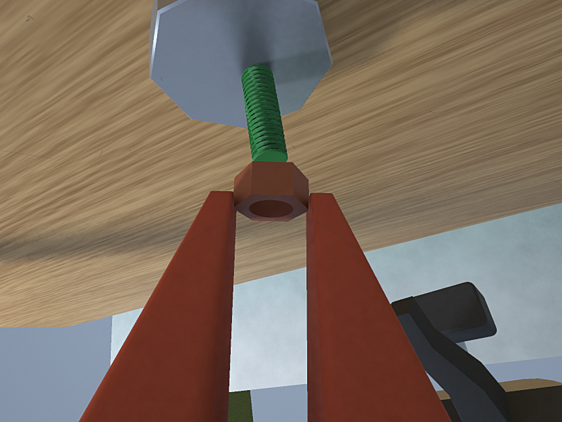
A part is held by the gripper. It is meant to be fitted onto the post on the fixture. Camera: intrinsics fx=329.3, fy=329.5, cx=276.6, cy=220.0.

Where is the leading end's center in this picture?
(271, 177)
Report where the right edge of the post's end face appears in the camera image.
(287, 158)
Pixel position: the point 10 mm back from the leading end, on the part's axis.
(271, 208)
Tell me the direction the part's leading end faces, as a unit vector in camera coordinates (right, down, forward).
[0.01, -0.93, 0.36]
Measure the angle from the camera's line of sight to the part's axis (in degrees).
62
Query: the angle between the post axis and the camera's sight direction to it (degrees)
58
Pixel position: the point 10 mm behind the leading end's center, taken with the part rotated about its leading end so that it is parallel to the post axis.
(276, 208)
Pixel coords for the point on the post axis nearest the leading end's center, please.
(274, 185)
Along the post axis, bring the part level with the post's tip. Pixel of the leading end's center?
(267, 152)
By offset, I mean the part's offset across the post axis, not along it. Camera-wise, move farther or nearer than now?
Farther
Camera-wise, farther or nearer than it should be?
Nearer
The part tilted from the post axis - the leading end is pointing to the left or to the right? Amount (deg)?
9° right
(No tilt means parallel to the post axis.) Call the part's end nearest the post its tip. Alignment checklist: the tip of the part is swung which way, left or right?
right
